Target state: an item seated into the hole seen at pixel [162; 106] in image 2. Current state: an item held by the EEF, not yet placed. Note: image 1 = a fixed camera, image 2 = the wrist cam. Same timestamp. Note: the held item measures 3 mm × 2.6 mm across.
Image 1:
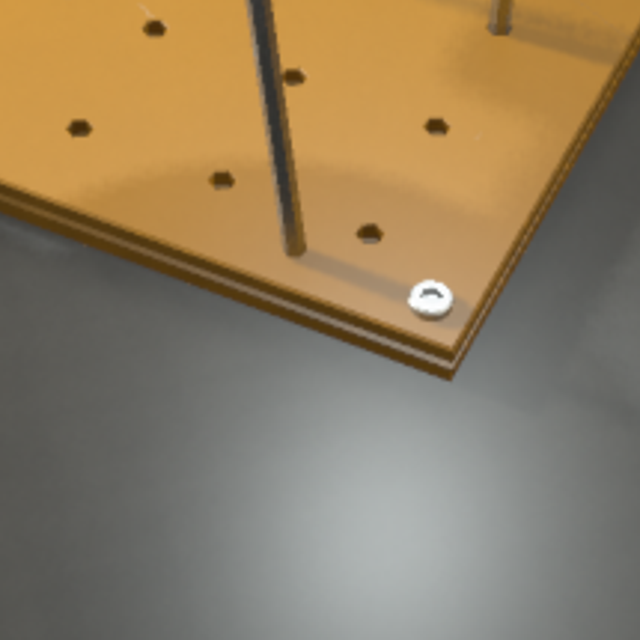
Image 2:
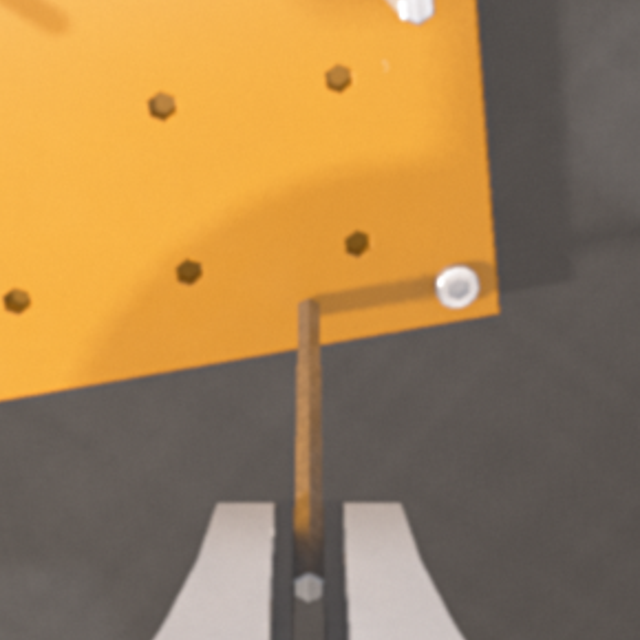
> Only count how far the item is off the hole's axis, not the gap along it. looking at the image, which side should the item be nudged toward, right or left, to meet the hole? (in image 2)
left

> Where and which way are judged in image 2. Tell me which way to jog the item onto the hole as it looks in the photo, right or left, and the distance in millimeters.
Left, 11 millimeters

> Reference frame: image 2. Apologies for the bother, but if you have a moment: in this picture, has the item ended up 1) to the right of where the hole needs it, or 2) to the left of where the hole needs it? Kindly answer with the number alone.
1

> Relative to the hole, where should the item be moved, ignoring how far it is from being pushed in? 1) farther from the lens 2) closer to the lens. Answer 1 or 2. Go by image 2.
2

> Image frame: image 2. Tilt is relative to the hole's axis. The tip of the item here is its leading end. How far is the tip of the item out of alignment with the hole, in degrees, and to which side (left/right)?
8 degrees, right
